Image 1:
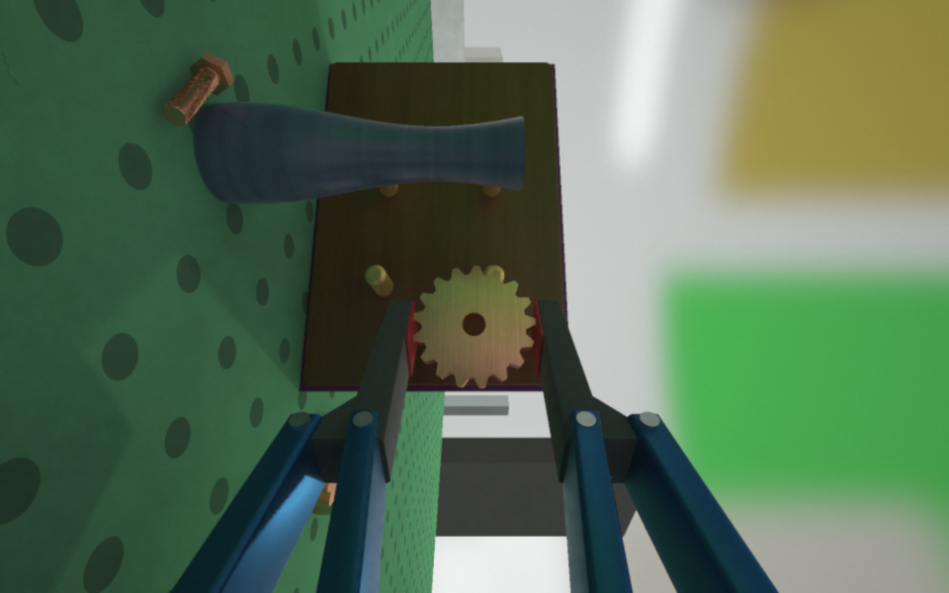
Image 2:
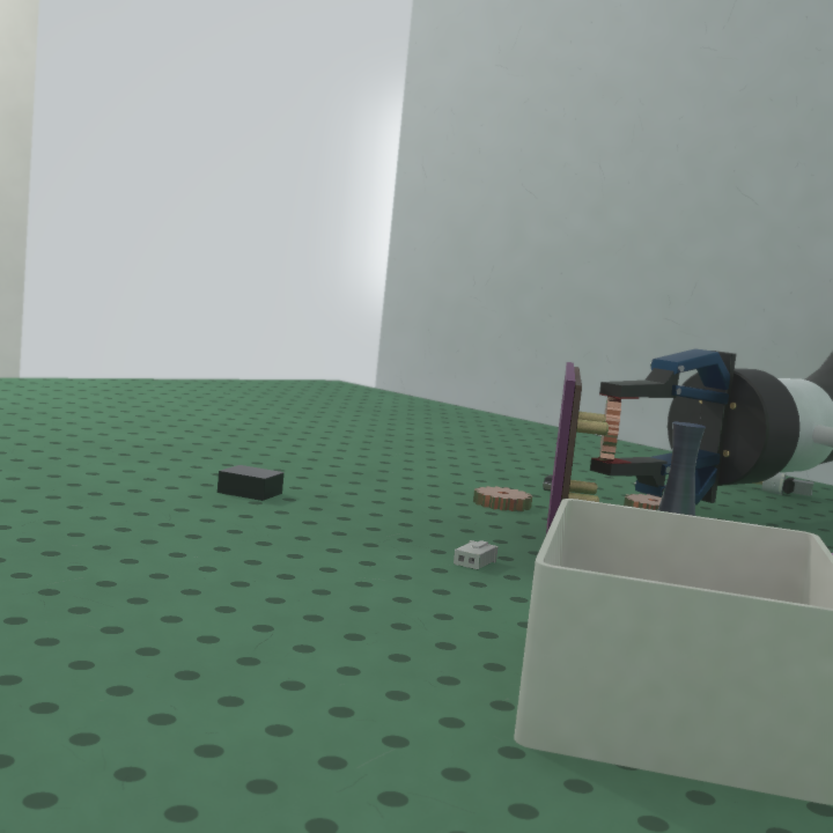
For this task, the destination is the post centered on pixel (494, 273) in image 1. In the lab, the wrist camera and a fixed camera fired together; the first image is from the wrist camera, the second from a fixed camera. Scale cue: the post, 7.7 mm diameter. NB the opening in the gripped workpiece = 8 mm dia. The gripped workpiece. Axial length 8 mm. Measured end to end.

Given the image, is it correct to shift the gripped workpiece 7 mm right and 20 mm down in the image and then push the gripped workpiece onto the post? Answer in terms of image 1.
Not yet. That move goes the wrong way. Move the gripped workpiece 7 mm right and 20 mm up in the image. Then guide it straight on.
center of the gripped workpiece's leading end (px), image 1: (474, 328)
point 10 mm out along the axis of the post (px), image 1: (495, 265)
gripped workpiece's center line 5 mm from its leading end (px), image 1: (474, 326)
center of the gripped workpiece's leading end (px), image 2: (603, 428)
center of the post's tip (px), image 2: (605, 420)
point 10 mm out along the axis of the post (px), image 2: (621, 422)
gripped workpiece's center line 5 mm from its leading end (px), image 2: (611, 429)
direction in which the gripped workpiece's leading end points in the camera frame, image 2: [-0.98, -0.13, 0.13]
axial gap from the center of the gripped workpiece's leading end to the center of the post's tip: 0 mm
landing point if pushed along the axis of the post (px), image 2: (603, 428)
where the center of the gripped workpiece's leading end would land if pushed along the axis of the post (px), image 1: (474, 329)
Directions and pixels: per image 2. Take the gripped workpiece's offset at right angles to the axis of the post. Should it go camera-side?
Yes.
